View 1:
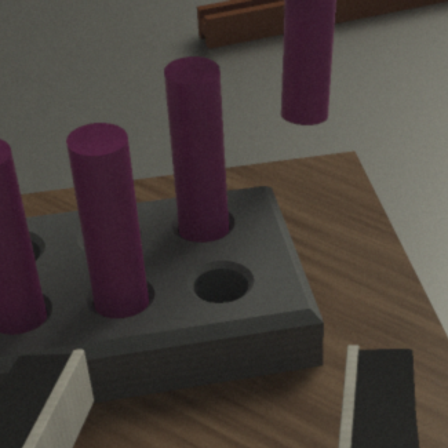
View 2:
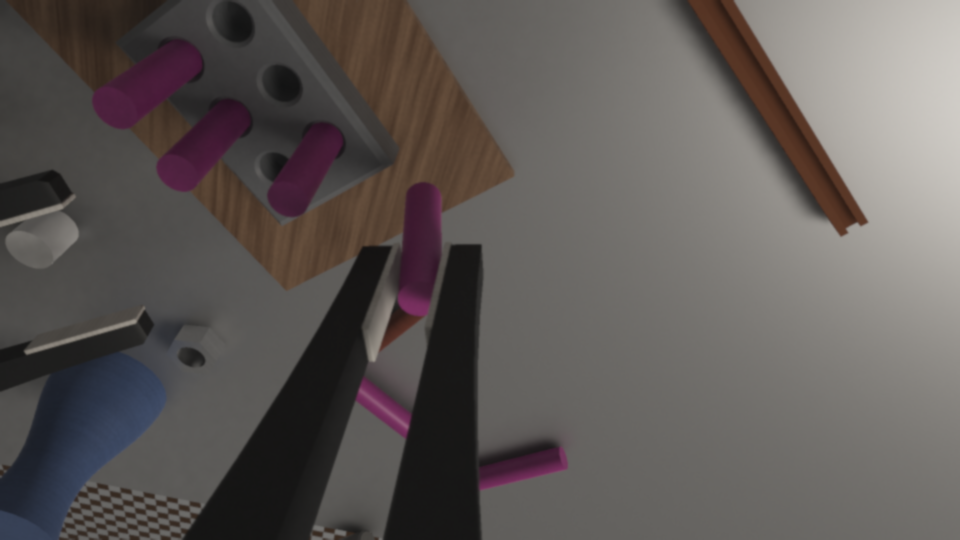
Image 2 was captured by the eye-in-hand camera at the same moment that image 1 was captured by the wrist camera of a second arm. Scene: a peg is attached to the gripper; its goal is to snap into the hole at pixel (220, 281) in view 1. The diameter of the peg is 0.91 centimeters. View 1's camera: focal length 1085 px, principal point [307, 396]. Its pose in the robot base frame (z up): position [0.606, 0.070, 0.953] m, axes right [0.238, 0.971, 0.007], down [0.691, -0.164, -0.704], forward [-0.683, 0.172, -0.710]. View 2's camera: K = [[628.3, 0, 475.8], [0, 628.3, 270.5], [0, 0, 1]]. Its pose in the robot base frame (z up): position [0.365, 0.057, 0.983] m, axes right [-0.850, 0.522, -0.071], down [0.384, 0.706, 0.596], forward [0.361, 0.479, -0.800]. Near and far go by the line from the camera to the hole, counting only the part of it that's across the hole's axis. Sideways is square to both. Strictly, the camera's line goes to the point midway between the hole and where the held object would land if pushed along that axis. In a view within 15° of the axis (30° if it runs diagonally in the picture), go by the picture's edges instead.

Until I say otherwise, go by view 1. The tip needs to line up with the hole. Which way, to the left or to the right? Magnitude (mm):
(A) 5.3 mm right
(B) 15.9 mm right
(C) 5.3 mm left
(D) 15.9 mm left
D
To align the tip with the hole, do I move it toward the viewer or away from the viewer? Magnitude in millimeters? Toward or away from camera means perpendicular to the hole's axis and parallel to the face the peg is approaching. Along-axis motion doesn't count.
Toward, 38.4 mm
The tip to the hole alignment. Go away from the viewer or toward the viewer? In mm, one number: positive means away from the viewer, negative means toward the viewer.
-38.4
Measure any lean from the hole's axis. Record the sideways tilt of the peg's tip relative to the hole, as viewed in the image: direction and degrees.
Left, 3°
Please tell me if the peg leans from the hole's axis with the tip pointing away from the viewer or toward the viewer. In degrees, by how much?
Toward, 6 deg
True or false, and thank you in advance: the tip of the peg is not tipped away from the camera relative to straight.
True
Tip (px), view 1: [304, 115]
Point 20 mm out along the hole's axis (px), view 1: [214, 183]
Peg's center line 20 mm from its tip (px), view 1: [310, 10]
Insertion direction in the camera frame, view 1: [-0.01, 0.70, 0.71]
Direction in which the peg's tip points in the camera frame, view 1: [-0.05, 0.78, 0.63]
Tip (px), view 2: [423, 197]
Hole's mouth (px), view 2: [275, 169]
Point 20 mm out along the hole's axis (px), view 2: [249, 208]
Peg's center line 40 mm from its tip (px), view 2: [420, 296]
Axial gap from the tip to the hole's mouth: 9.1 mm
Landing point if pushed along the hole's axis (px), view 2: [428, 180]
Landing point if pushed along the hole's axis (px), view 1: [304, 156]
